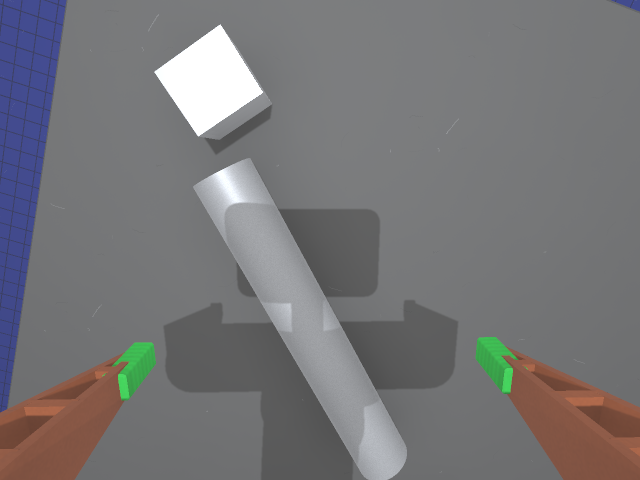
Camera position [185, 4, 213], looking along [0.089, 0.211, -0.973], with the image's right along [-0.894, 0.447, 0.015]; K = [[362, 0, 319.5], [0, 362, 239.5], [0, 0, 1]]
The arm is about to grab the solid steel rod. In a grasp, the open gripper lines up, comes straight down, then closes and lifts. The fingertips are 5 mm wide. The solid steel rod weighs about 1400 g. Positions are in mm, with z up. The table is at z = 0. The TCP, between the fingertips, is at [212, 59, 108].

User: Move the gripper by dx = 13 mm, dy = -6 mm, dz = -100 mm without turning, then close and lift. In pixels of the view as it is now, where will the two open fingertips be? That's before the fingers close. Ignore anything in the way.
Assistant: [204, 262] and [378, 260]

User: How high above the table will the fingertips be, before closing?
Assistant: 7 mm

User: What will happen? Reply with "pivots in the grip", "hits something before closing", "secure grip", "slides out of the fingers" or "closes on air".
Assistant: pivots in the grip
